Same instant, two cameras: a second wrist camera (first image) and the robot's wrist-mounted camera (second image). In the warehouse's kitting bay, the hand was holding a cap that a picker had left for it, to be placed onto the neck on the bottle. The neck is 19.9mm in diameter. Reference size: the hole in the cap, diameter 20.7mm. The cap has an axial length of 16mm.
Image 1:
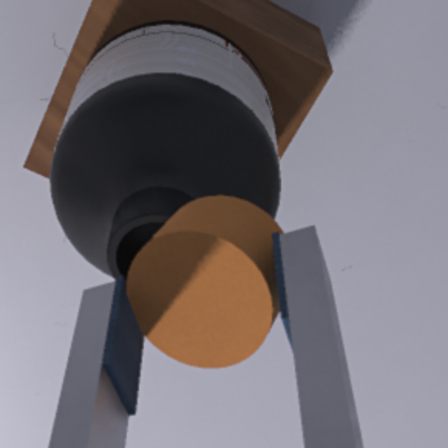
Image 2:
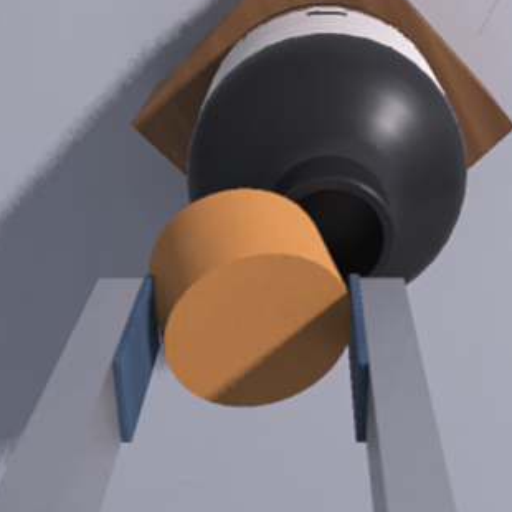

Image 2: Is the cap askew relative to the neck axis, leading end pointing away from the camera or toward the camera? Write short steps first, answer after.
Leading end at (236, 265)
10 mm back along its center line: (250, 307)
If it were straight, that would be at (231, 295)
The difference has a component of 12.0 px away from the camera
At about 6.74 px/mm, that's 12.0 / 6.74 = 1.8 mm
Its back end leans asin(1.8 / 10) = 10° that way, so its leading end points toward the camera
=> toward

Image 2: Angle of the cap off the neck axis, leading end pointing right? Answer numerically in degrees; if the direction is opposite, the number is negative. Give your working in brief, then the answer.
Leading end at (236, 265)
10 mm back along its center line: (250, 307)
If it were straight, that would be at (231, 295)
The difference has a component of 19.8 px right
At about 7.48 px/mm, that's 19.8 / 7.48 = 2.6 mm
Its back end leans asin(2.6 / 10) = 15° that way, so its leading end points left
=> -15

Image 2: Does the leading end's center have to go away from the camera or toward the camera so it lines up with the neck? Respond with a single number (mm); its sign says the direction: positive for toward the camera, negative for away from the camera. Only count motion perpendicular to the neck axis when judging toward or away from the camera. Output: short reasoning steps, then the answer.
Image 2: leading end at (236, 265), neck at (330, 241)
Image 1: leading end at (226, 261), neck at (158, 259)
Let g be the gap along the axis, d the offset away from image 2's camera, and s the offset to the right in image 2
s ≈ -13.5 mm
In image 2 it looks 2.7 mm out along the axis: 0.37 g + 0.92 d + 0.12 s = 2.7
In image 1 it looks -0.9 mm out along the axis: 0.53 g - 0.79 d + 0.31 s = -0.9
Solving: g = 8.3 mm, d = 1.4 mm
=> 1.4
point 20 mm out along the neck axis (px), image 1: (152, 321)
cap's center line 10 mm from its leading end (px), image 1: (209, 286)
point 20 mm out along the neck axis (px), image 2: (333, 297)
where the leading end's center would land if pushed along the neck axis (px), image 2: (240, 244)
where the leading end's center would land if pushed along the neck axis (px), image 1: (226, 238)

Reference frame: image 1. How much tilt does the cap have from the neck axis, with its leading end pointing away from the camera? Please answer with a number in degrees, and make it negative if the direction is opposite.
5
